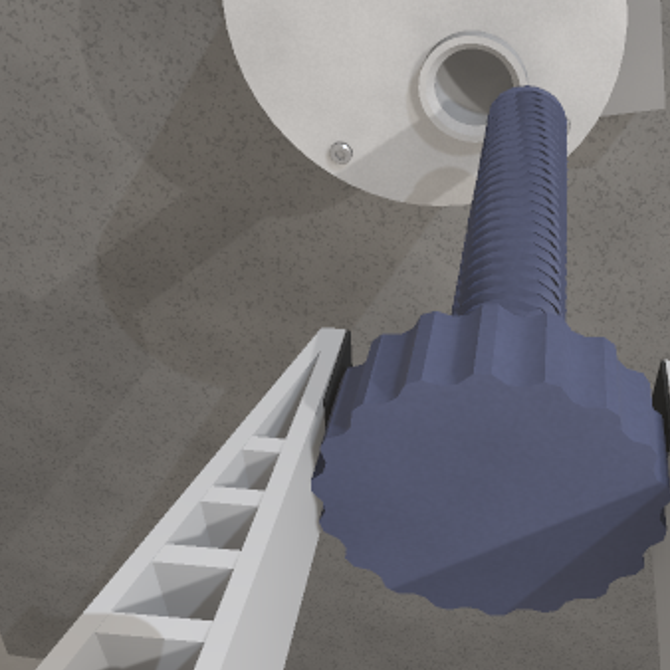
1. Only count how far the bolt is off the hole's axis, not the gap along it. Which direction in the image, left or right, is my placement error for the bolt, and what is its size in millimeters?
Right, 14.6 mm
